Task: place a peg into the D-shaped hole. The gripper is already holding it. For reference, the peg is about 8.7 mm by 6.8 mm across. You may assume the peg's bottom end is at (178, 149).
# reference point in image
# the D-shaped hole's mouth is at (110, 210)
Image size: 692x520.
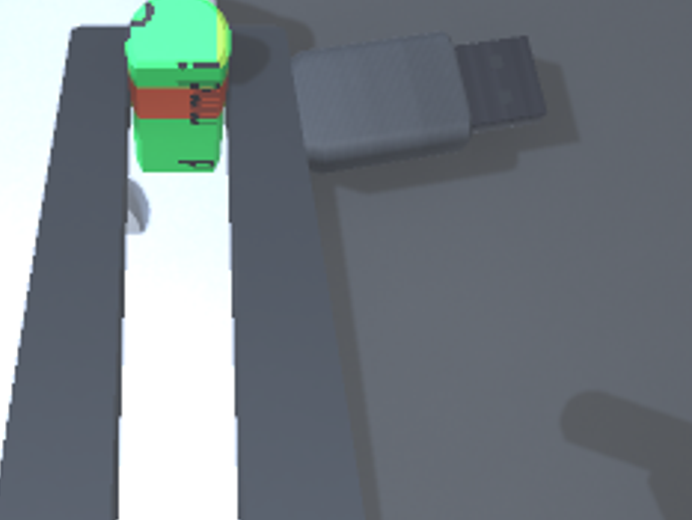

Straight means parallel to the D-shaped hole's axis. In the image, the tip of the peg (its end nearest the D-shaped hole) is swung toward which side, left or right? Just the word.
right

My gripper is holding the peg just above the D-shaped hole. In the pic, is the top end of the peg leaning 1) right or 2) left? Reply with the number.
2

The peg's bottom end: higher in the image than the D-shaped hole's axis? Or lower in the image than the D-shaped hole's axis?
lower

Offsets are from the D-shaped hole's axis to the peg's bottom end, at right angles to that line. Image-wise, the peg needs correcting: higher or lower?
Higher

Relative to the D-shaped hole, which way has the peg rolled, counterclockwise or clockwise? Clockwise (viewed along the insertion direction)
clockwise

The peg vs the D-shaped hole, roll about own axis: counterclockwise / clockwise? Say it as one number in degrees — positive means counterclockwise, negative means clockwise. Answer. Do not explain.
-7

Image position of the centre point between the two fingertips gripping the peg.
(178, 59)

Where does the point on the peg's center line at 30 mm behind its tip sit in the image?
(178, 51)

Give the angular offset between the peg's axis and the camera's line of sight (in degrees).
16°

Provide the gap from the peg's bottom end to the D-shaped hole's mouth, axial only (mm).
42 mm

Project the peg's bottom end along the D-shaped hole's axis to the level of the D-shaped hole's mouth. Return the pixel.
(145, 248)

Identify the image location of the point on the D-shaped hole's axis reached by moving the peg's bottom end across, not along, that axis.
(135, 103)
